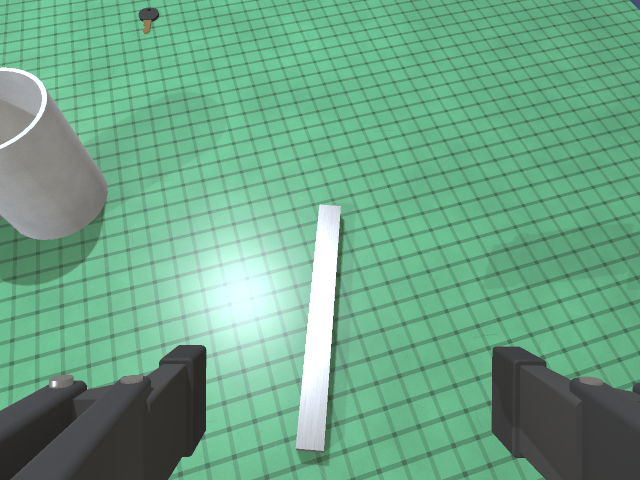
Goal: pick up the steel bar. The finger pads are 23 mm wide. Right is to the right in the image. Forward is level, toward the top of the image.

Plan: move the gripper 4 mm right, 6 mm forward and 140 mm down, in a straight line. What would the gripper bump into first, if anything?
Nothing
